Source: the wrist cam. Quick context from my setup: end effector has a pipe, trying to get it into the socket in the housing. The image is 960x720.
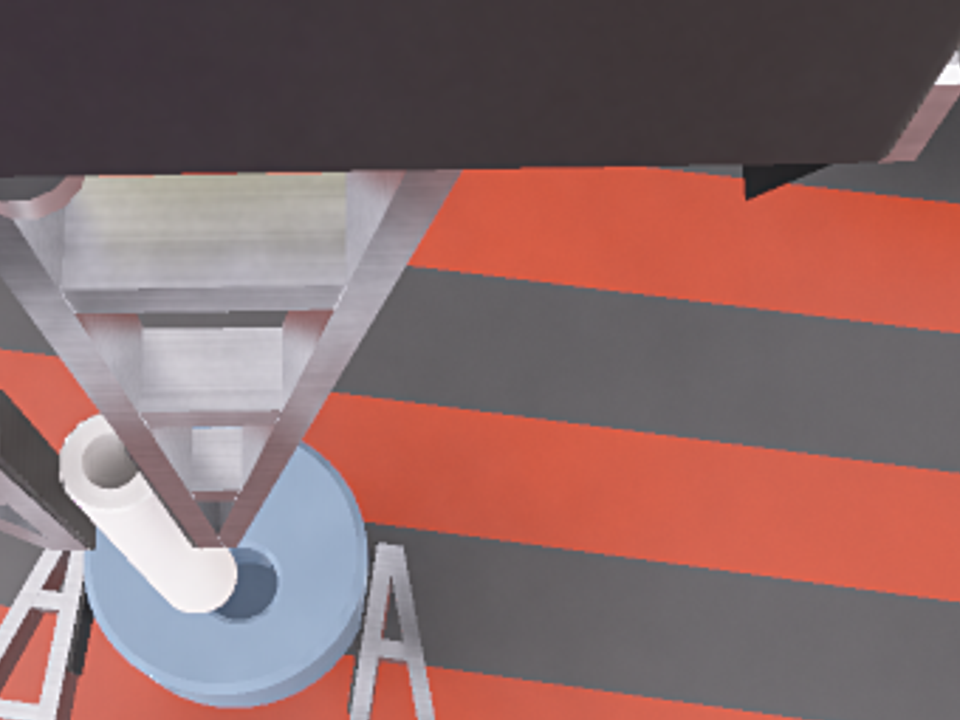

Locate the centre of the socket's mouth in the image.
(239, 581)
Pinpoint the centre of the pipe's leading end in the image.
(197, 575)
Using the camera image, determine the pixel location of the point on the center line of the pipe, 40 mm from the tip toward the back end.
(125, 479)
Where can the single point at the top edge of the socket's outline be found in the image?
(240, 545)
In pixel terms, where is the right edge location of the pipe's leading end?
(236, 575)
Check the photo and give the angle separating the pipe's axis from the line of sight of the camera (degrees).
19°
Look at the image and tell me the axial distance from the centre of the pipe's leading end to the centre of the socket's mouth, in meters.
0.0224 m
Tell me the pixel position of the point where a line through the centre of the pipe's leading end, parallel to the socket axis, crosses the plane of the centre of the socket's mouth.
(224, 611)
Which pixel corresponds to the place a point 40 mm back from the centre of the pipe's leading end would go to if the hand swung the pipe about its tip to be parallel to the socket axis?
(125, 479)
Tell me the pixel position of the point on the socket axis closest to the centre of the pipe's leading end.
(214, 542)
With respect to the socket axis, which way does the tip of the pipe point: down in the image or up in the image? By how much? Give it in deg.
0°
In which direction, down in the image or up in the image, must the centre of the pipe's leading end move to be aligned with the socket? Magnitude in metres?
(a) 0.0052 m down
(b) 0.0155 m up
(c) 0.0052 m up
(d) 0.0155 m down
c
